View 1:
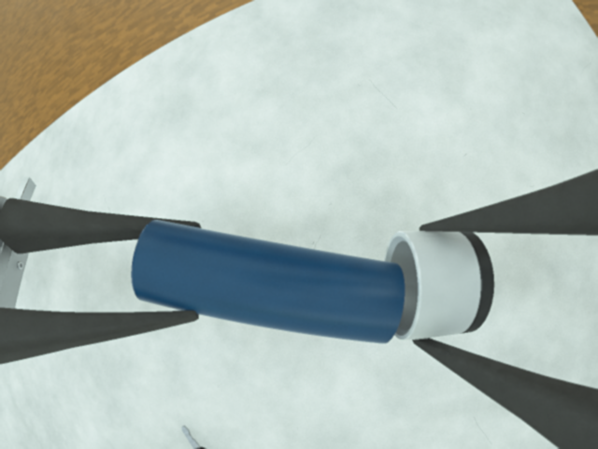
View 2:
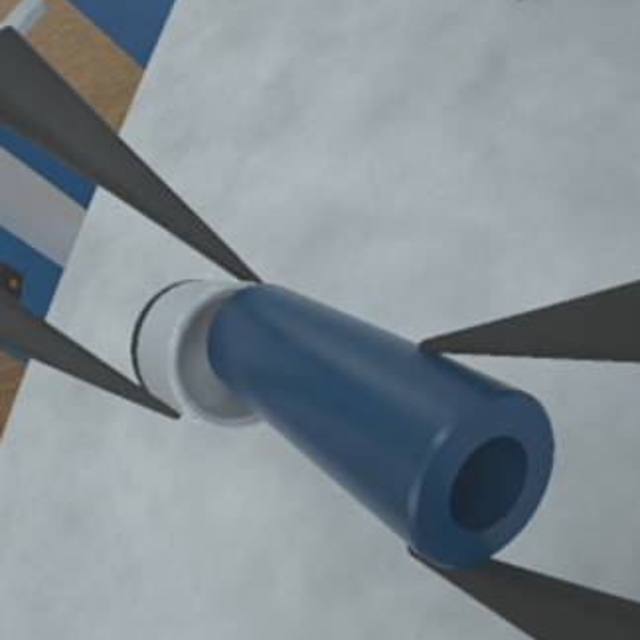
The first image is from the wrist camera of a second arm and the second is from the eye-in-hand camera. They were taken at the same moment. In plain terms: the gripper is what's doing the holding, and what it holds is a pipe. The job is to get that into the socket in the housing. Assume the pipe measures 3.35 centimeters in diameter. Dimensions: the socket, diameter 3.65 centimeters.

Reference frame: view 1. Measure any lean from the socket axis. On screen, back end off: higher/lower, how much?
Higher, 10°
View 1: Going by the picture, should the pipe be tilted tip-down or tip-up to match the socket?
tip-up
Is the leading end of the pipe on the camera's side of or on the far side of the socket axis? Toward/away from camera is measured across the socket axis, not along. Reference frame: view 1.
far side
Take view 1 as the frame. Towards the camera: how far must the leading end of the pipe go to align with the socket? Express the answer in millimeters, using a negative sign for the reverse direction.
2.4
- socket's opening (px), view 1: (398, 286)
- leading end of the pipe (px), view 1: (388, 303)
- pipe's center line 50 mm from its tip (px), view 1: (266, 284)
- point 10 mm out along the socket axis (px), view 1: (374, 287)
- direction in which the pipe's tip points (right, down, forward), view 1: [0.98, 0.18, 0.05]
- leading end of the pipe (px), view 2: (261, 340)
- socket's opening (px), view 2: (239, 358)
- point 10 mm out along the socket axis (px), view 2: (256, 362)
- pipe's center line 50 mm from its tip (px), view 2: (349, 395)
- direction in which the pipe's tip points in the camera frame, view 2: [-0.27, -0.23, 0.94]
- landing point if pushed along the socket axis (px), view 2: (255, 339)
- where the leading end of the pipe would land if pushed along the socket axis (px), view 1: (397, 302)
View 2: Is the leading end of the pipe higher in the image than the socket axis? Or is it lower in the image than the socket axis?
higher
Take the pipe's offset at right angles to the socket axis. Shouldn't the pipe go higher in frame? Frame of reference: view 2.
No
